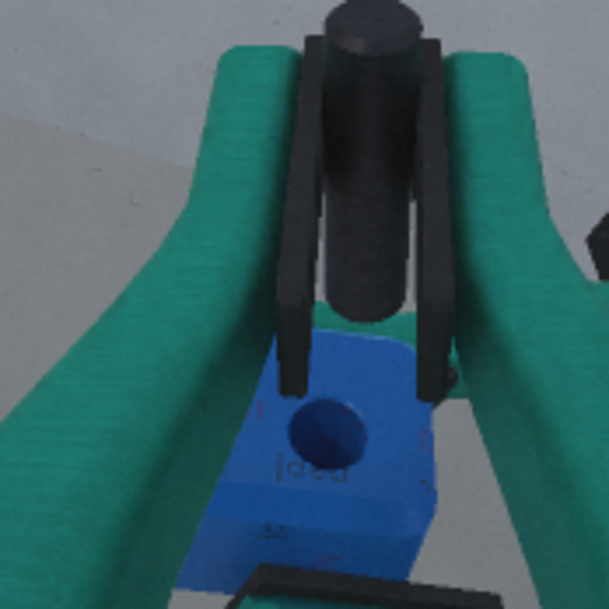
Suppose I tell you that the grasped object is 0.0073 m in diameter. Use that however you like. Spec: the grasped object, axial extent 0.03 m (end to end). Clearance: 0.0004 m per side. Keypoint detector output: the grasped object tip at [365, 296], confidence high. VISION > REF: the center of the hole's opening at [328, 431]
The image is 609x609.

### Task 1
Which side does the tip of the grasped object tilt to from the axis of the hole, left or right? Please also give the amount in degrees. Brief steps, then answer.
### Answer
Tip at [365, 296]
30 mm back along its center line: [373, 21]
If it were straight, that would be at [444, 27]
The difference has a component of 69.1 px left
At about 13.59 px/mm, that's 69.1 / 13.59 = 5.1 mm
Its tail end leans asin(5.1 / 30) = 10° that way, so its tip points right
=> Right, 10°

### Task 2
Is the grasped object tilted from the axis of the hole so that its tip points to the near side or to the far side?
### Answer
Far side

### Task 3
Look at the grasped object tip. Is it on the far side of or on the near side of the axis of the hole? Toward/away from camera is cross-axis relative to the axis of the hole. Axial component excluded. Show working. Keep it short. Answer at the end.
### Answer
Tip at [365, 296], hole at [328, 431]
Gap along the axis ≈ 22.3 mm
Pushed straight in, it lands at [321, 443]
Its miss has a component of 13.6 px to the near side
Scale that way ≈ 8.74 px/mm
Offset = 13.6 / 8.74 = 1.6 mm
=> Near side
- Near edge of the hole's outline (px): [318, 465]
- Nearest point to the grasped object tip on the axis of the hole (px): [372, 284]
